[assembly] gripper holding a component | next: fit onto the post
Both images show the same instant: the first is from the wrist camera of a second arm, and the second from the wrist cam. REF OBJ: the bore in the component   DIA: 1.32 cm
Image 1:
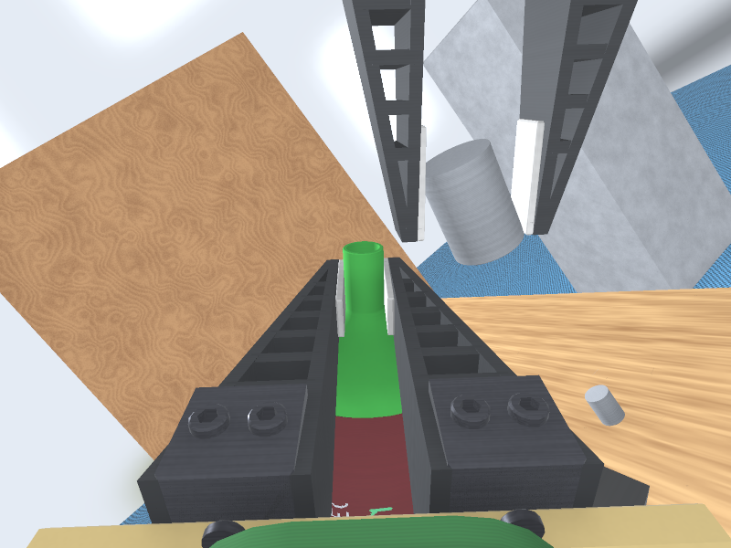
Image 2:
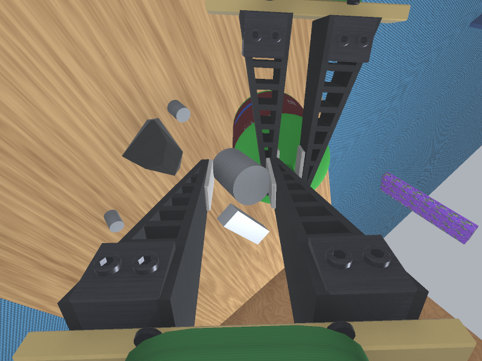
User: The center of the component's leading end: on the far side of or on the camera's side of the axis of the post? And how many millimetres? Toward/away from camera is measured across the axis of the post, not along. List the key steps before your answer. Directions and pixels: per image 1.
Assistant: Image 1: leading end at [488, 245], post at [363, 247]
Image 2: leading end at [228, 165], post at [289, 188]
Let g be the gap along the axis, d the offset away from image 1's camera, and s the offset to the right in image 1
s ≈ 32.6 mm
In image 1 it looks -0.6 mm out along the axis: 0.95 g + 0.31 d - 0.04 s = -0.6
In image 2 it looks -18.8 mm out along the axis: 0.51 g + 0.74 d - 0.43 s = -18.8
Solving: g = 3.7 mm, d = -9.0 mm
=> camera's side, 9.0 mm
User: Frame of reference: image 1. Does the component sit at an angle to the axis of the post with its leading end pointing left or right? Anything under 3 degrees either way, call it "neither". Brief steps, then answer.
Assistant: Leading end at [488, 245]
20 mm back along its center line: [458, 173]
If it were straight, that would be at [494, 162]
The difference has a component of 36.7 px left
At about 4.43 px/mm, that's 36.7 / 4.43 = 8.3 mm
Its tail end leans asin(8.3 / 20) = 25° that way, so its leading end points right
=> right
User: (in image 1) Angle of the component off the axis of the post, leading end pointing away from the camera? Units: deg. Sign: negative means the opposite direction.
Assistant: 7
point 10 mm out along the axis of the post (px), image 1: [361, 212]
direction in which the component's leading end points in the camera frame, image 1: [0.45, 0.80, 0.39]
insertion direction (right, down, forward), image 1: [0.03, 0.93, 0.38]
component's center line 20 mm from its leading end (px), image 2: [248, 182]
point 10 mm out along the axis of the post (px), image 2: [292, 198]
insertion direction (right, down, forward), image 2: [-0.02, -0.47, 0.88]
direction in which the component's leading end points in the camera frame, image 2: [-0.44, -0.38, 0.81]
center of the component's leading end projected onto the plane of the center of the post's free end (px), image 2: [228, 162]
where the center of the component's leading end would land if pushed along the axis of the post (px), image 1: [487, 259]
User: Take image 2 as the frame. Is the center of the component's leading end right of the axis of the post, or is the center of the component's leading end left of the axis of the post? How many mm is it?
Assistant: left, 27.5 mm
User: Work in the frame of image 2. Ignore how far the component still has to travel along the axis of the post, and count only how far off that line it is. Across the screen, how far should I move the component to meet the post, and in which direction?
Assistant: 27.5 mm to the right
